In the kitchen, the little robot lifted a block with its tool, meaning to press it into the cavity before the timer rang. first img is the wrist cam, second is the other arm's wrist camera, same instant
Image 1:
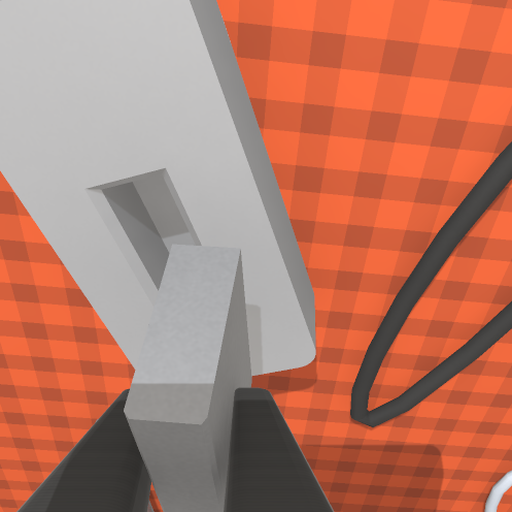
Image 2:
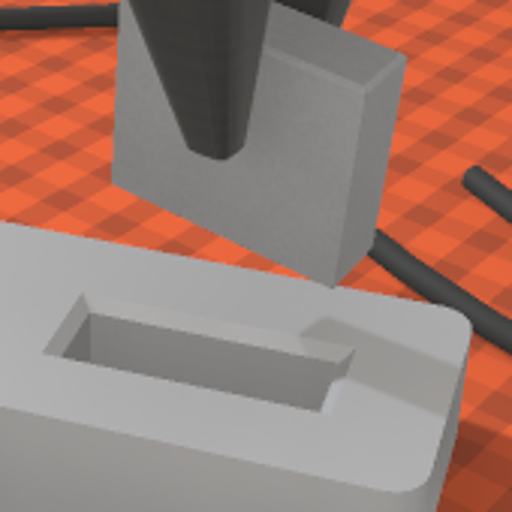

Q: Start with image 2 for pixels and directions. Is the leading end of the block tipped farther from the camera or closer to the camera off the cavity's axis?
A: farther

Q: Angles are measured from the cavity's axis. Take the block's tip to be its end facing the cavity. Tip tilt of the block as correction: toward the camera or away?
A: As correction, the tip should be tilted 7° toward the camera.

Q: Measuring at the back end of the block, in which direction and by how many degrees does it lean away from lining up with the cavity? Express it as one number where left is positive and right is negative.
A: -3°

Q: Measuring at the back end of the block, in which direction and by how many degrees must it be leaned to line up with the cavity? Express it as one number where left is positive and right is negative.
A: +3°

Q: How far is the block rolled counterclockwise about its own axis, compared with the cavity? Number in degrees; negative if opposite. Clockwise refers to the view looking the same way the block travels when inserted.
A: -16

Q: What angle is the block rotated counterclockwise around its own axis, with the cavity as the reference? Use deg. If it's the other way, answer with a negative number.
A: -16

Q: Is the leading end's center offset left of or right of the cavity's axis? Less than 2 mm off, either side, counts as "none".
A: right

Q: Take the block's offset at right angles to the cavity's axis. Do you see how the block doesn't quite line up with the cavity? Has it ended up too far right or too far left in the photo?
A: It's ended up too far right.

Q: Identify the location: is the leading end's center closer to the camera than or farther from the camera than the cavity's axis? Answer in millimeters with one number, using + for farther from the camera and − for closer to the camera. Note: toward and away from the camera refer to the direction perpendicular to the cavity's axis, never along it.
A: +9.5

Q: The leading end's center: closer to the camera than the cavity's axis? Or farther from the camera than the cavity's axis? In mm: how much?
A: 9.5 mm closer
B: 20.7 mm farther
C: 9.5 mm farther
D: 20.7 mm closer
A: C

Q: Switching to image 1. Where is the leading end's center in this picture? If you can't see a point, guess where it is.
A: (217, 317)

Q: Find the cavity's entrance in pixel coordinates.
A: (171, 267)

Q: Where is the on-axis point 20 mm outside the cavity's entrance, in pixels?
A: (154, 340)

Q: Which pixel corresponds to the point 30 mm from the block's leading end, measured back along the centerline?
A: (185, 472)

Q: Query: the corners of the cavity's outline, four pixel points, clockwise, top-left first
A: (98, 195), (160, 179), (230, 326), (179, 336)

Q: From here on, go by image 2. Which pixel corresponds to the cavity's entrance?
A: (200, 350)

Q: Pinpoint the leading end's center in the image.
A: (239, 219)

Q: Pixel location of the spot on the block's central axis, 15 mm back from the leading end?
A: (249, 129)

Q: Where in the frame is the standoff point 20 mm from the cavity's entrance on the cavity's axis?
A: (204, 224)

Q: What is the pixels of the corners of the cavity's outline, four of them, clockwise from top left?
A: (89, 301), (340, 352), (320, 403), (59, 348)

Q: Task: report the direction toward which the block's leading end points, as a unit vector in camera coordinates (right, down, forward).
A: [-0.08, 0.77, 0.64]

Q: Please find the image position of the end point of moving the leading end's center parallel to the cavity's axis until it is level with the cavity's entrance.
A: (235, 311)

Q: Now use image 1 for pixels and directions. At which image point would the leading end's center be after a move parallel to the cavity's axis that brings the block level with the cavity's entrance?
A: (224, 263)

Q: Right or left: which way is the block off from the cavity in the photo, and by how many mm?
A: Right, 9.9 mm

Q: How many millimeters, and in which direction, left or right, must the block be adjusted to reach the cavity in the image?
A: 9.9 mm, left
